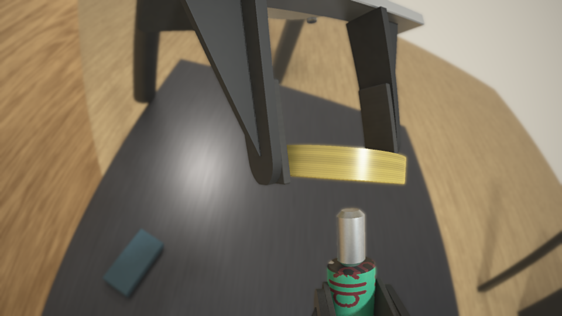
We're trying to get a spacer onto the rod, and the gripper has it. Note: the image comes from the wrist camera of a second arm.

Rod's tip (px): (350, 209)
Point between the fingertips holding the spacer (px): (336, 169)
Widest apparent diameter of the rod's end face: 18 px
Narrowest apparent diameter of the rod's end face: 4 px
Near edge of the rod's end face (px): (350, 211)
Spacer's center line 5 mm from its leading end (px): (334, 164)
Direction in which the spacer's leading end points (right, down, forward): [-0.08, 0.99, -0.06]
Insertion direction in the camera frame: [0.07, 1.00, 0.03]
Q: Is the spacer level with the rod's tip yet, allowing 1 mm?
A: No
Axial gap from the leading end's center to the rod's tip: 11.2 mm
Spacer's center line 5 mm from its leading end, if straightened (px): (332, 164)
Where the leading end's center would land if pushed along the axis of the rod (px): (334, 212)
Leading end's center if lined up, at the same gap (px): (349, 177)
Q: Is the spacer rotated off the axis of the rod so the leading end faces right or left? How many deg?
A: Left, 7°
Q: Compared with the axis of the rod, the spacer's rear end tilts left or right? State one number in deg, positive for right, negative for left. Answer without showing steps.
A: 7
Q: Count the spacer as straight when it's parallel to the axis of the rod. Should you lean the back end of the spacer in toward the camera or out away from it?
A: toward
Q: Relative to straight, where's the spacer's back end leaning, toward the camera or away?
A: It's leaning away from the camera.
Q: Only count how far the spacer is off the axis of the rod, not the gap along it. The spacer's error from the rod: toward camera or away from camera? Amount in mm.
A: Toward camera, 2.7 mm.
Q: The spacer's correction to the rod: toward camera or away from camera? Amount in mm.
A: Away from camera, 2.7 mm.
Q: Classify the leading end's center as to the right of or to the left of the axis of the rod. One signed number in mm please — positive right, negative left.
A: -5.5
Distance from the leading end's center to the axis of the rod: 6.1 mm
